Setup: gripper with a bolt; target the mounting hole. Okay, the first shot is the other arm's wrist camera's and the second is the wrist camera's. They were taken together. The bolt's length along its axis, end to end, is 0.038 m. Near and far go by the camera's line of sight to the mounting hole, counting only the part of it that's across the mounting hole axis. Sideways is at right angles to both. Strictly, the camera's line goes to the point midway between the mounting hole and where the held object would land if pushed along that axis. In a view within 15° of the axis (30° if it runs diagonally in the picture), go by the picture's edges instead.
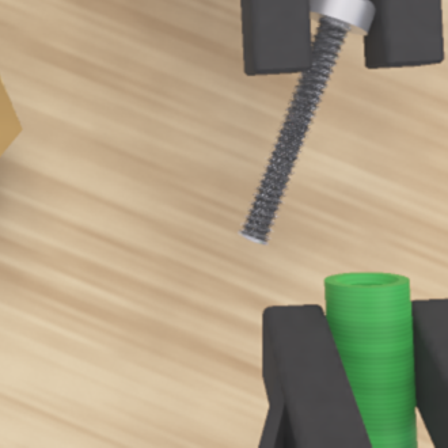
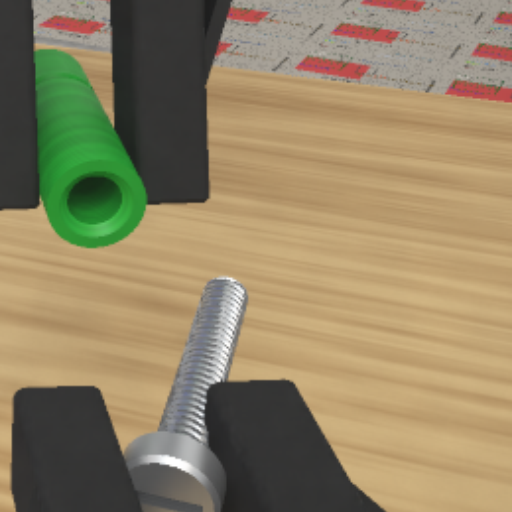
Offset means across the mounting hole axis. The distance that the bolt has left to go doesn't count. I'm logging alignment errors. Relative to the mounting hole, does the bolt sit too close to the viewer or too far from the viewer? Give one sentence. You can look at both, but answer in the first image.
It sits too far from the viewer.
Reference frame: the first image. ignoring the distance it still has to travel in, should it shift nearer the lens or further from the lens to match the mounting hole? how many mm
nearer the lens, 7.0 mm
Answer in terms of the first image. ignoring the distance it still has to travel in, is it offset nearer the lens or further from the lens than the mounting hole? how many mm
further from the lens, 7.0 mm
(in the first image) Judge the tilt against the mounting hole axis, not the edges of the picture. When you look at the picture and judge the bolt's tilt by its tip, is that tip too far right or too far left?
The tip is too far left.
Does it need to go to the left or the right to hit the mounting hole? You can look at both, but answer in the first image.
right
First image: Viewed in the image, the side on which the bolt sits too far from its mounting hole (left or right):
Left
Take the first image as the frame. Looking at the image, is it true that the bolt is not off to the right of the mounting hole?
Yes
